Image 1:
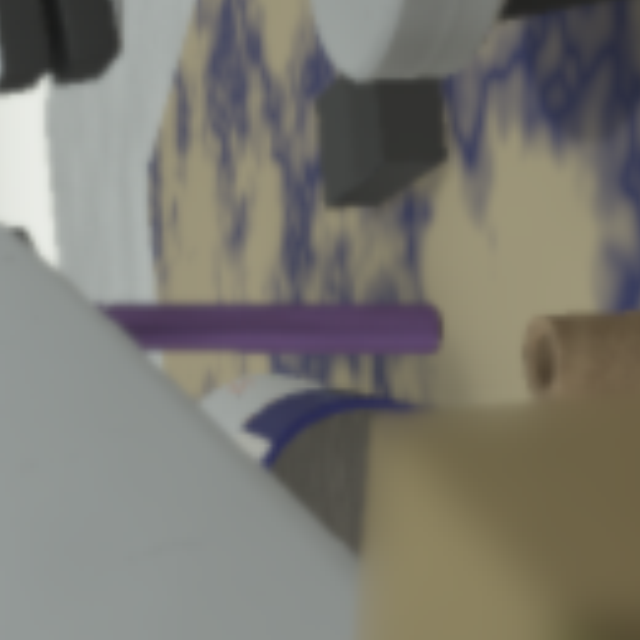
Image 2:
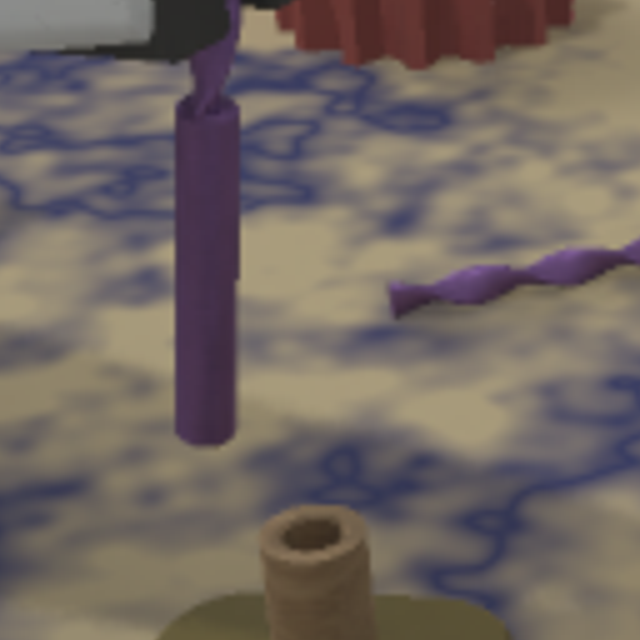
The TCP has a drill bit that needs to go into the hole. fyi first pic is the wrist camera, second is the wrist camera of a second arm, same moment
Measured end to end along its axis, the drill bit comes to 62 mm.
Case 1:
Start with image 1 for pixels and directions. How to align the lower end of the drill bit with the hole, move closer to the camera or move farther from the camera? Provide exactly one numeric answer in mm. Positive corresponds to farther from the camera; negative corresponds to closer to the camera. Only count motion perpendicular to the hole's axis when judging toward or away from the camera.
+6

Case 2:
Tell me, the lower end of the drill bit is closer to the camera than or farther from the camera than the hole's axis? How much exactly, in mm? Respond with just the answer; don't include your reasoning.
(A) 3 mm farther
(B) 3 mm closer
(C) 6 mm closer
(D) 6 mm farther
C

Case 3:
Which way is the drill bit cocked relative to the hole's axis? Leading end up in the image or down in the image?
down

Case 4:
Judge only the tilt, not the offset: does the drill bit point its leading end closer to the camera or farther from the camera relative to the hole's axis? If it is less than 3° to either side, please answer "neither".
closer

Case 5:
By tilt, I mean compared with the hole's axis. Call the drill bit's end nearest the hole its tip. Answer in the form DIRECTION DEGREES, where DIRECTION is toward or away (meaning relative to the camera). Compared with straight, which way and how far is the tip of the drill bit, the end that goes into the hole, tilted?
toward 7

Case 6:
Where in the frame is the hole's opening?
(541, 361)

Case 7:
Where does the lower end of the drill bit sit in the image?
(438, 328)

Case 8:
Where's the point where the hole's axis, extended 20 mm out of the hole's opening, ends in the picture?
(312, 370)

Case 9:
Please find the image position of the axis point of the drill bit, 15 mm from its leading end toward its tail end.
(255, 328)

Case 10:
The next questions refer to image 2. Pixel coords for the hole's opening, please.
(312, 532)

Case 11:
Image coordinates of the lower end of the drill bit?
(206, 435)

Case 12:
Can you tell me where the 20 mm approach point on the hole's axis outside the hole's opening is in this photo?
(287, 307)

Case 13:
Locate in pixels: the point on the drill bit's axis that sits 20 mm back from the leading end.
(207, 202)

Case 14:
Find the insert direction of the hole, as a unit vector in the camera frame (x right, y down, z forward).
[-0.02, 0.88, 0.48]

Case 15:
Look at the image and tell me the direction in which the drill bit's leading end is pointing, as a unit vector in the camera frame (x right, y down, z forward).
[-0.15, 0.85, 0.51]

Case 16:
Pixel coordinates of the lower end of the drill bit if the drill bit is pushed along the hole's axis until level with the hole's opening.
(222, 555)

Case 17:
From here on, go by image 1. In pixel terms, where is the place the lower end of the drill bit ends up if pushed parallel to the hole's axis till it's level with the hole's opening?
(569, 323)

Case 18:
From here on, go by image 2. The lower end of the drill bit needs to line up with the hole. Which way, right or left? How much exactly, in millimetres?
7 mm right
